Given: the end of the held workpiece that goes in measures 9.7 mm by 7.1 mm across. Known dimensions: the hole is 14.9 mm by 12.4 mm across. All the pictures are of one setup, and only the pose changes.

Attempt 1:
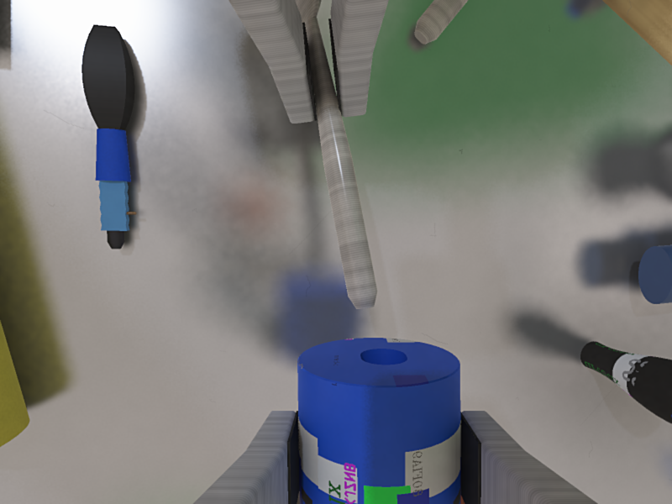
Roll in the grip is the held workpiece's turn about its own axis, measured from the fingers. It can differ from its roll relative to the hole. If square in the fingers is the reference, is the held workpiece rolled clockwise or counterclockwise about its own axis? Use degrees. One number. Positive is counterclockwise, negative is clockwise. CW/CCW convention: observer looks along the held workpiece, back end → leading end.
+30
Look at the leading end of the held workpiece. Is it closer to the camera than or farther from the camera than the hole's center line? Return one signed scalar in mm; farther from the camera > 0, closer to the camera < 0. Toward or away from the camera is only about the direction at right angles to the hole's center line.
+5.2
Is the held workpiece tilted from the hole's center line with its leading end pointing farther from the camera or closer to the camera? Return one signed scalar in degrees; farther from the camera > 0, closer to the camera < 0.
-5
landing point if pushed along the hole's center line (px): (365, 350)
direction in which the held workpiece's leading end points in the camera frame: [0.18, 0.98, -0.07]

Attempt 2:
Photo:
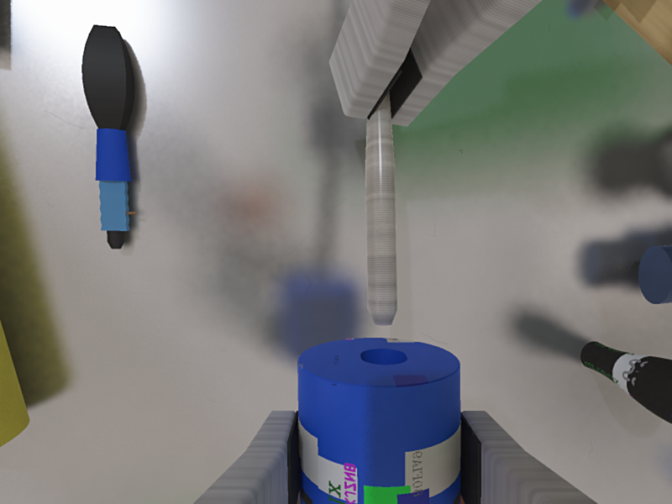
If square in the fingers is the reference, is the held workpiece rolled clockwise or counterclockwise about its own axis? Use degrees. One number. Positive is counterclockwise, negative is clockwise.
-12
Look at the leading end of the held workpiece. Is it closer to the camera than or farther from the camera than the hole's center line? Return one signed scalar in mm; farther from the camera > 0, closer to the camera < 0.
+1.7
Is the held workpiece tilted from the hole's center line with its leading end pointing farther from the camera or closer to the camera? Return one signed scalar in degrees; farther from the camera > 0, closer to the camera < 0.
-4
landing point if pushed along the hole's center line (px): (382, 354)
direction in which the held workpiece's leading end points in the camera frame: [0.01, 1.00, -0.04]

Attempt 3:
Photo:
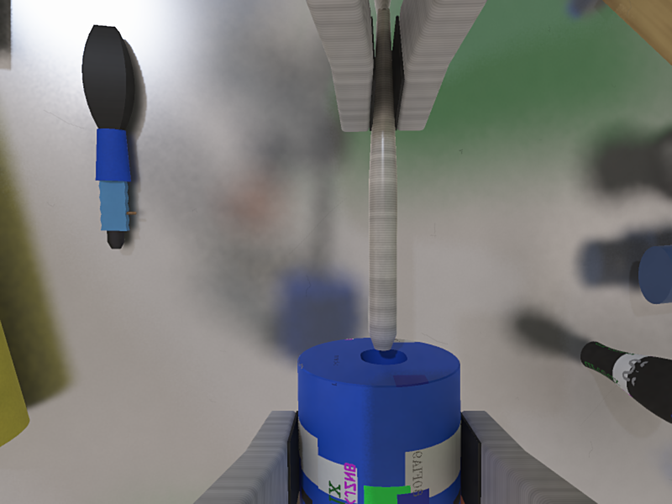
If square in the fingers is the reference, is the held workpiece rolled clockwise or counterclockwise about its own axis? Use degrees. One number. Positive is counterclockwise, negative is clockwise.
0
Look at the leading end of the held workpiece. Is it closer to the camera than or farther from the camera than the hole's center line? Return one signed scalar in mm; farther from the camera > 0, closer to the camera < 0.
-2.9
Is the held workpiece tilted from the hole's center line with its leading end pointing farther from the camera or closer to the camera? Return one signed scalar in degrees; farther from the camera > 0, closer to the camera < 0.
0
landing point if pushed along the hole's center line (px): (382, 359)
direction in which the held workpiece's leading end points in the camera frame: [0.00, 1.00, 0.03]

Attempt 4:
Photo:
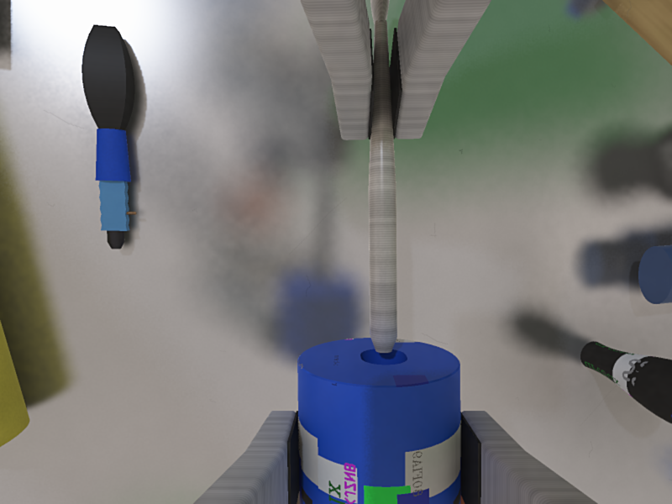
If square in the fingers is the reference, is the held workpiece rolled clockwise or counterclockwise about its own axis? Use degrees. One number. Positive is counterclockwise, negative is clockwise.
0
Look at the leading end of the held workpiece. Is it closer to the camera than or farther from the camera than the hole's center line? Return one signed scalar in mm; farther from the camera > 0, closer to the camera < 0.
0.0
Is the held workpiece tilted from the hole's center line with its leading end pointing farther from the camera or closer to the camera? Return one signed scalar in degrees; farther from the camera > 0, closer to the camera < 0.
0
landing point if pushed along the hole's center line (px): (383, 356)
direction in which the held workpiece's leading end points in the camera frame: [0.01, 1.00, 0.03]

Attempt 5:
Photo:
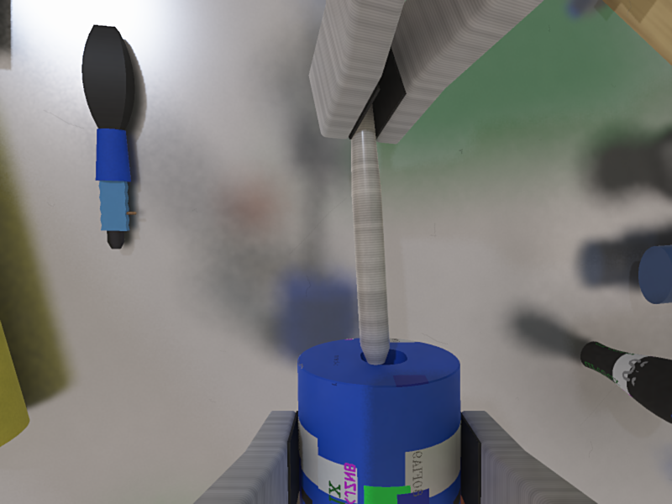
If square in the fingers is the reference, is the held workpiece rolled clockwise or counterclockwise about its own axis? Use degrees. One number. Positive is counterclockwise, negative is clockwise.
-18
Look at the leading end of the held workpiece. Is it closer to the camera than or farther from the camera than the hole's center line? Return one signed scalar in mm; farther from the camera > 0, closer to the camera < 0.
-5.4
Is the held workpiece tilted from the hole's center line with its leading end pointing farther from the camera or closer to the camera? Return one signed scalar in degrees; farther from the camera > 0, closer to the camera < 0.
0
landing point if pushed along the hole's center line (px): (375, 362)
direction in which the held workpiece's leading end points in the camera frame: [0.06, 1.00, 0.03]

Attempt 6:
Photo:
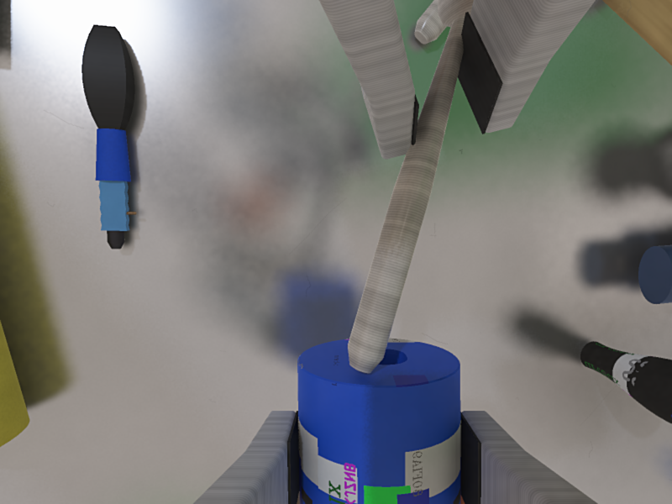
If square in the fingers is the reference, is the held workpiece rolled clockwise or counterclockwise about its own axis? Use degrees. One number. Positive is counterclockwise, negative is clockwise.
+33
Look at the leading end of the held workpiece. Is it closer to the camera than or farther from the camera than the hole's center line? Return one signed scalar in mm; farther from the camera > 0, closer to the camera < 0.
-15.0
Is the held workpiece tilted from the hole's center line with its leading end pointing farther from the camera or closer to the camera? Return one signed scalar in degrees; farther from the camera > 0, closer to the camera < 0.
-5
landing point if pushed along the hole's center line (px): (360, 374)
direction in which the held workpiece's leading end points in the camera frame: [-0.29, 0.96, -0.04]

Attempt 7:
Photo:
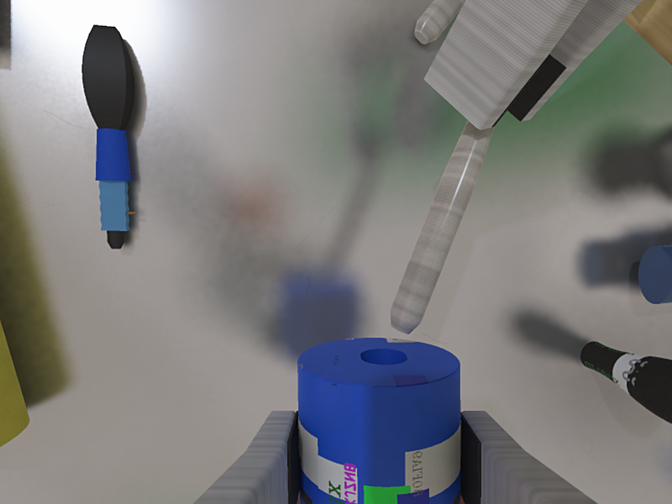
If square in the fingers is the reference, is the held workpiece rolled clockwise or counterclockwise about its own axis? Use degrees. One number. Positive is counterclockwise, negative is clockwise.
-19
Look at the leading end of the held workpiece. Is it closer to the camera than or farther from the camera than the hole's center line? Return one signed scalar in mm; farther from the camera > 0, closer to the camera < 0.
+1.1
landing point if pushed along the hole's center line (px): (400, 355)
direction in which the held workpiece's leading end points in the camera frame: [-0.36, 0.93, 0.03]

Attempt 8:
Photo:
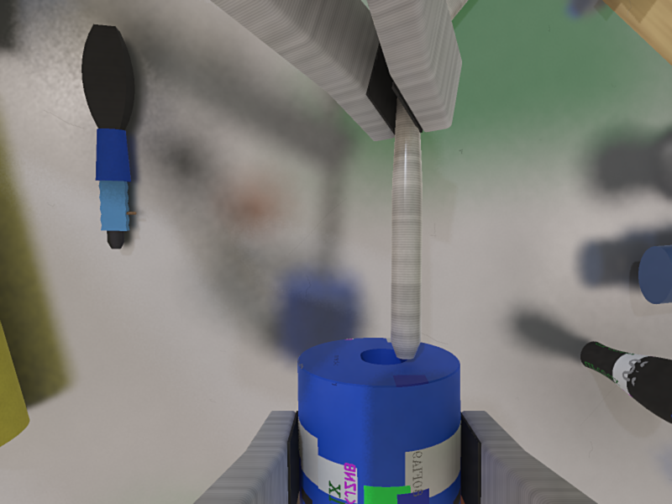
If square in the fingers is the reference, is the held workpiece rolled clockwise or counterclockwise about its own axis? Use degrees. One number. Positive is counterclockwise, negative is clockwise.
+16
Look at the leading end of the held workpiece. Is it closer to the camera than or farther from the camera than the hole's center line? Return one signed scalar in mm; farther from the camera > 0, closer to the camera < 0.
-5.8
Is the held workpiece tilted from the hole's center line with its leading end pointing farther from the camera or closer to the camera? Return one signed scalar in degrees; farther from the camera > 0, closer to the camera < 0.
-2
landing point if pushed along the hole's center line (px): (405, 363)
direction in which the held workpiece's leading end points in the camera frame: [-0.01, 1.00, 0.00]
